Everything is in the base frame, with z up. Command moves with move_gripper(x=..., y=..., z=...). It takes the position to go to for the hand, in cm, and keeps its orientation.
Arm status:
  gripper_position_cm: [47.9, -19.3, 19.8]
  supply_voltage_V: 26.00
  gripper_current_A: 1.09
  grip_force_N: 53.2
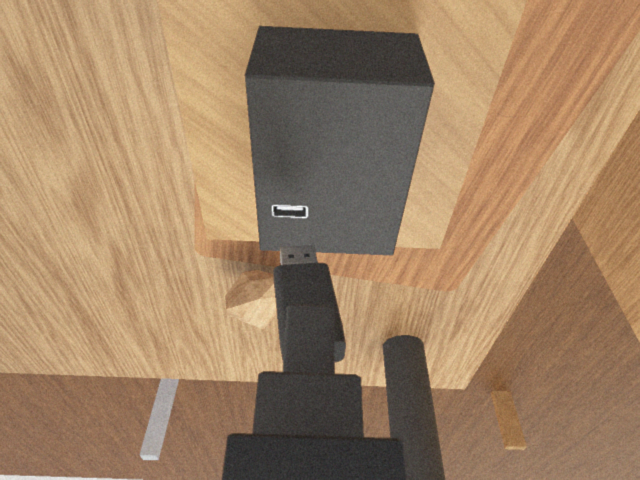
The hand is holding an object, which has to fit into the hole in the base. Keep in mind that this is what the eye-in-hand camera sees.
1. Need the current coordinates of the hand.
[47.9, -19.3, 19.8]
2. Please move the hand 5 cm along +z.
move_gripper(x=47.9, y=-19.3, z=24.8)
